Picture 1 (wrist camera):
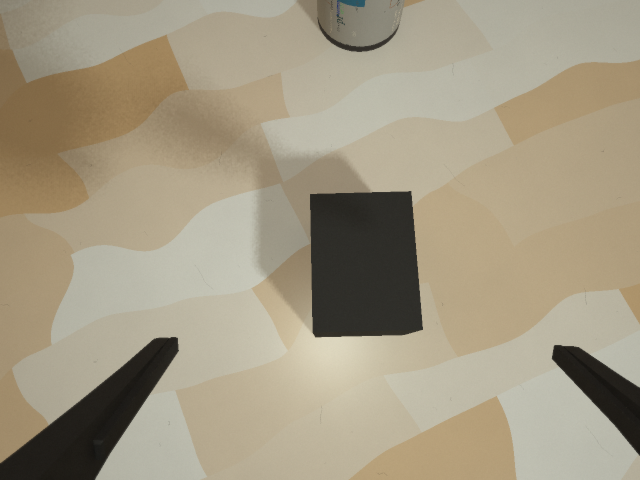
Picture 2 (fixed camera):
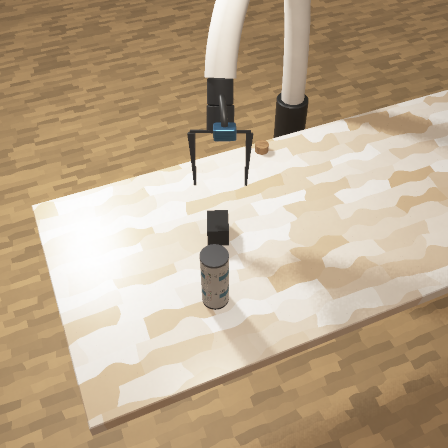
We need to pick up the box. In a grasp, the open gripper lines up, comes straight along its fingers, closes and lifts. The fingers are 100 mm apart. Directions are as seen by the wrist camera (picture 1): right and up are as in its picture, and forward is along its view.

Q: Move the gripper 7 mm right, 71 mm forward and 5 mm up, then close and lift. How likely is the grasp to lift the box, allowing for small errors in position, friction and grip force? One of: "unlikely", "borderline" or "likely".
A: borderline

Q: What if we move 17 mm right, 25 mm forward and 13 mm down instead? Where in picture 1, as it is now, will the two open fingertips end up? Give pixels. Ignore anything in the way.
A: (254, 366) and (562, 372)

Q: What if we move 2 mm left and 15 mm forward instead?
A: (188, 331) and (518, 338)

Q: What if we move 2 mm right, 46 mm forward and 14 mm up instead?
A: (222, 277) and (489, 282)

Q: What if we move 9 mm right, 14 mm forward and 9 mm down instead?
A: (224, 361) and (558, 368)

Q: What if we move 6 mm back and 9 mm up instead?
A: (171, 315) and (564, 323)
